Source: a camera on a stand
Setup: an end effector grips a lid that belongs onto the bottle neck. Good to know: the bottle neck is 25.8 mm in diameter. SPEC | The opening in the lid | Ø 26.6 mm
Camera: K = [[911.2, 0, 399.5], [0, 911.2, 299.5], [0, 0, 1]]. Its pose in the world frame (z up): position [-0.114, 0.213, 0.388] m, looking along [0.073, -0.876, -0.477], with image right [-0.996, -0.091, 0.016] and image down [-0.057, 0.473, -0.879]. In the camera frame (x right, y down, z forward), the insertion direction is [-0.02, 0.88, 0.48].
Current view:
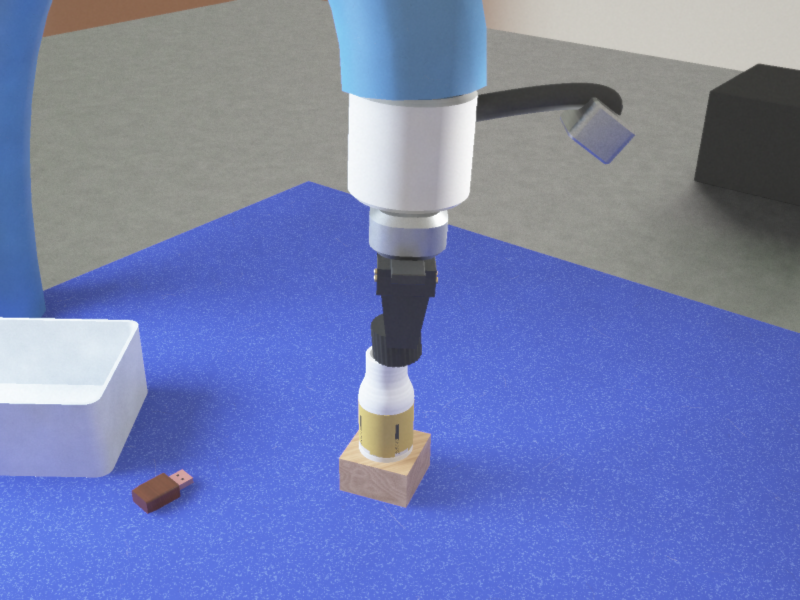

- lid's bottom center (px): (397, 353)
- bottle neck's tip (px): (386, 353)
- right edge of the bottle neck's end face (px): (407, 353)
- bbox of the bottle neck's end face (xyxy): [366, 342, 407, 363]
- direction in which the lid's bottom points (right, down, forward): [0.05, 0.86, 0.51]
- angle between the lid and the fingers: 6°
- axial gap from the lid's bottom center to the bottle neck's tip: 1.3 mm
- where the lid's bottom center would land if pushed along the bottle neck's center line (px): (397, 355)
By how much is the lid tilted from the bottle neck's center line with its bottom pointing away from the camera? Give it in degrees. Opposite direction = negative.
2
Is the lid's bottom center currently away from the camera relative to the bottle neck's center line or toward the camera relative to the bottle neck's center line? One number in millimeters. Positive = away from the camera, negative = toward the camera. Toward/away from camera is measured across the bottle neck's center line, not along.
-2.2
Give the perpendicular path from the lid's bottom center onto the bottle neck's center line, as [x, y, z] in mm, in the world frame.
[6.6, -1.6, 0.0]
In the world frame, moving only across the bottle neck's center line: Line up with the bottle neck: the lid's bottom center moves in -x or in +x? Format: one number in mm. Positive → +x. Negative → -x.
6.6
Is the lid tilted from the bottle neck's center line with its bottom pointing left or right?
right
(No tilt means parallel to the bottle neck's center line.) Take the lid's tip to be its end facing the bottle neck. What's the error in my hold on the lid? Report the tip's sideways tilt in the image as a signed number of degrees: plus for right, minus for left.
4°
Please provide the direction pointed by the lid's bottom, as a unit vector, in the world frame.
[-0.06, -0.04, -1.00]
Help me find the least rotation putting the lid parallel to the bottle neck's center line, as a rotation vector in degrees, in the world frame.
[3, -3, 0]
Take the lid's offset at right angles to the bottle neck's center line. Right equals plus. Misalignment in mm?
6.4 mm
